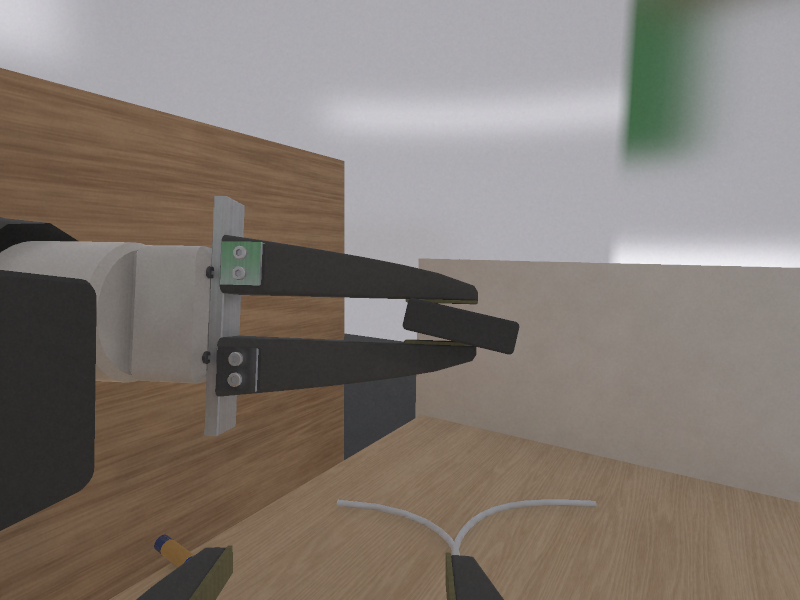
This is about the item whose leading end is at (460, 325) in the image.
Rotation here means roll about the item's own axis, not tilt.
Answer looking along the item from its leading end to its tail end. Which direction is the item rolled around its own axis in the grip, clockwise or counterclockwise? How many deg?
11.5° clockwise
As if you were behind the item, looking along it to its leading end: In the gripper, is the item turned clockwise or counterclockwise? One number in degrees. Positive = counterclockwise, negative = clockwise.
11.5
